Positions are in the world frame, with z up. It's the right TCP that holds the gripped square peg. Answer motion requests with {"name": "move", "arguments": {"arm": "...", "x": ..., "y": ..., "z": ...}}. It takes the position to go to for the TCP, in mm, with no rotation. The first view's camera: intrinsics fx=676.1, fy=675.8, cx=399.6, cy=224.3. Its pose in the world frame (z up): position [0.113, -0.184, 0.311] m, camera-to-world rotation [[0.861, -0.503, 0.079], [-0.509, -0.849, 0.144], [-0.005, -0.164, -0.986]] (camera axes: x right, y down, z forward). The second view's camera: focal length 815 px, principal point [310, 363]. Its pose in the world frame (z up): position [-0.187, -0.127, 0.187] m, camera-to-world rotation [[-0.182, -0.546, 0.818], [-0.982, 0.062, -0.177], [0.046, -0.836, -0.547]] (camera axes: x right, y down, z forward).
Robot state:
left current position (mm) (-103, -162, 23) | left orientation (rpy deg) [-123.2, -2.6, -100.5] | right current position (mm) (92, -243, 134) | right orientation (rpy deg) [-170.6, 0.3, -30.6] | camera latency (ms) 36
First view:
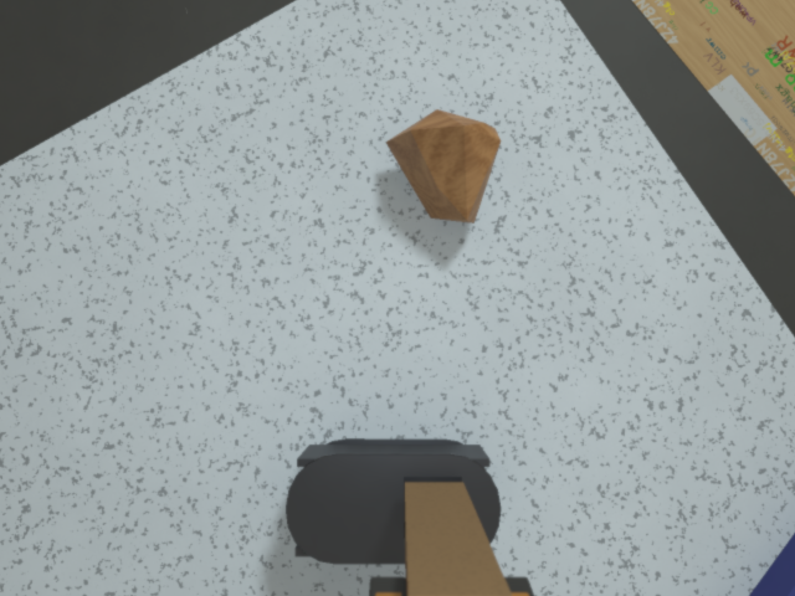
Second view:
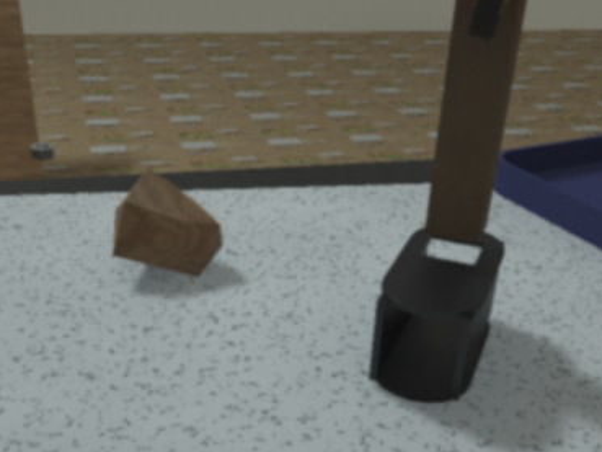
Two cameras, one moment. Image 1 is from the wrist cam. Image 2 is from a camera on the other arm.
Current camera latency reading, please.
36 ms

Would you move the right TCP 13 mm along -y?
{"name": "move", "arguments": {"arm": "right", "x": 92, "y": -256, "z": 134}}
